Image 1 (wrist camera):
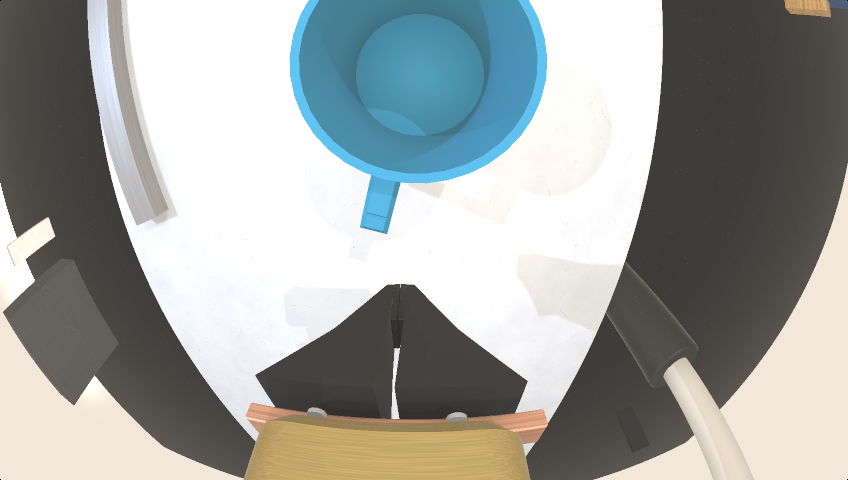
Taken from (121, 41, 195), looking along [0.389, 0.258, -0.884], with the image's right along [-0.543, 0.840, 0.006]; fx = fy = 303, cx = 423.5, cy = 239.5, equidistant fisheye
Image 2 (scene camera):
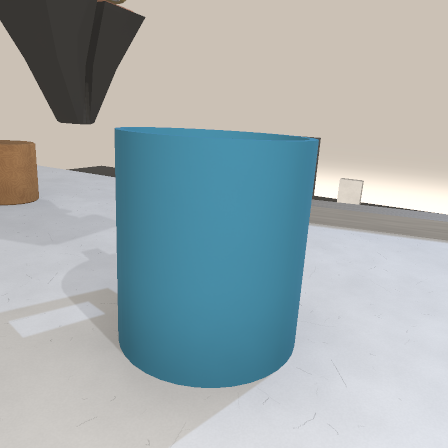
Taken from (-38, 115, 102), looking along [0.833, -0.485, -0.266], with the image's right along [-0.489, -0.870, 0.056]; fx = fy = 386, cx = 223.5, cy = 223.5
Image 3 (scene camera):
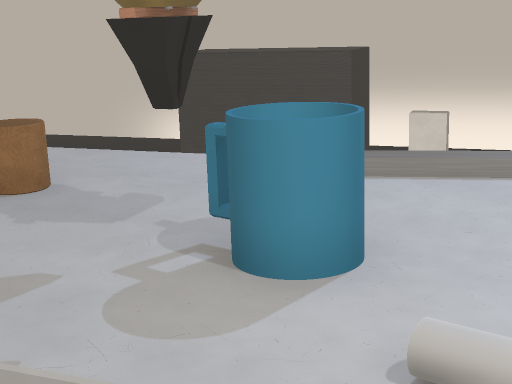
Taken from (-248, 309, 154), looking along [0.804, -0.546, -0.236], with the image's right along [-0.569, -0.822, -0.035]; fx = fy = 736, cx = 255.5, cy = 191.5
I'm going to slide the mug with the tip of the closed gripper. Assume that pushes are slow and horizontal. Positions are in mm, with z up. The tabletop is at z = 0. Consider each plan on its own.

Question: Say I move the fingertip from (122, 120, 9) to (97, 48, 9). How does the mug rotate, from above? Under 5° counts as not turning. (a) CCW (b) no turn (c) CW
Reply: a

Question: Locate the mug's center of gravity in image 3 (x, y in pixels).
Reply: (288, 195)

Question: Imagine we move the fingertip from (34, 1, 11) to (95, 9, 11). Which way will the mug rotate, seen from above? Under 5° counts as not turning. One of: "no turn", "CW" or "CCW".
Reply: CCW
